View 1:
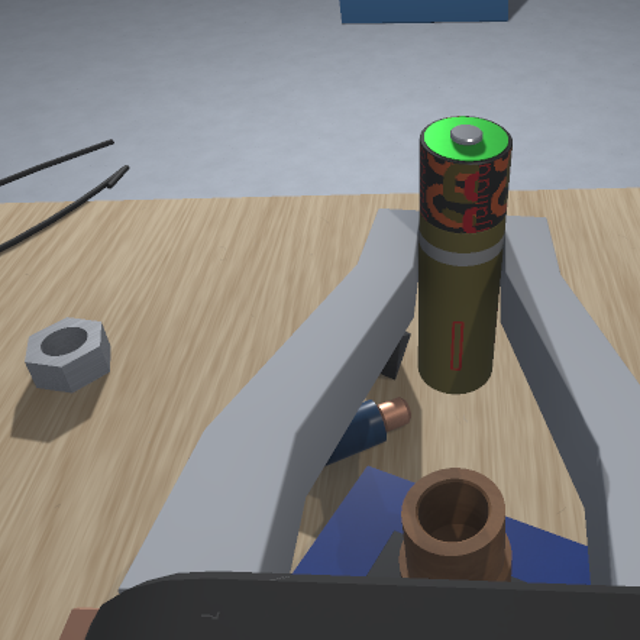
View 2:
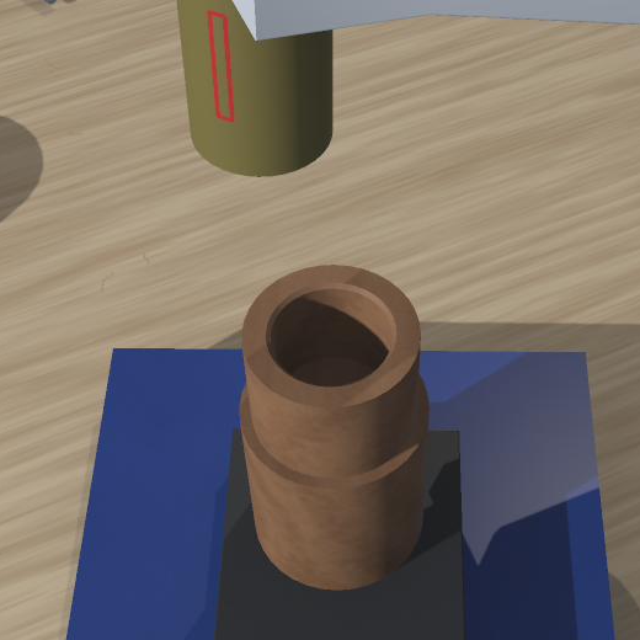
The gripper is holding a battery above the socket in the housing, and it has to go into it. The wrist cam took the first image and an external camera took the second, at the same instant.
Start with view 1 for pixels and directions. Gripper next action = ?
Tilt the battery's top 3° left and 3° away from the camera, pivoting on its lower end. Shift the battery 2.0 mm left and 7.6 mm towards the camera. Then slide it straight in.
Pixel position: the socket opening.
(453, 509)
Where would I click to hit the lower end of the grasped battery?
(455, 367)
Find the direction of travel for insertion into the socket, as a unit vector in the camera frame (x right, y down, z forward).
[0.00, 0.81, 0.58]
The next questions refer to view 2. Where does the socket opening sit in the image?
(331, 333)
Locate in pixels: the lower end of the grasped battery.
(262, 131)
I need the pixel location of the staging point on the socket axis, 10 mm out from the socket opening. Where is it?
(329, 293)
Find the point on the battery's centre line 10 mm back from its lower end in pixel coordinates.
(258, 69)
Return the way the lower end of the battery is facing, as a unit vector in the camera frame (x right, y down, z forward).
[-0.05, 0.66, 0.75]
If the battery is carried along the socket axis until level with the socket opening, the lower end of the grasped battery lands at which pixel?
(281, 341)
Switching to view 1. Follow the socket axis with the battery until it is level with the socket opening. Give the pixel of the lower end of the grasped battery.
(459, 486)
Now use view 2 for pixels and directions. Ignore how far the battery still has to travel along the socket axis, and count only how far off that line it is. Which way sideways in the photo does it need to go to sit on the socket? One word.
right
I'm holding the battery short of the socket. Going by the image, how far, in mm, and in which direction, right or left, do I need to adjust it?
7.8 mm, right
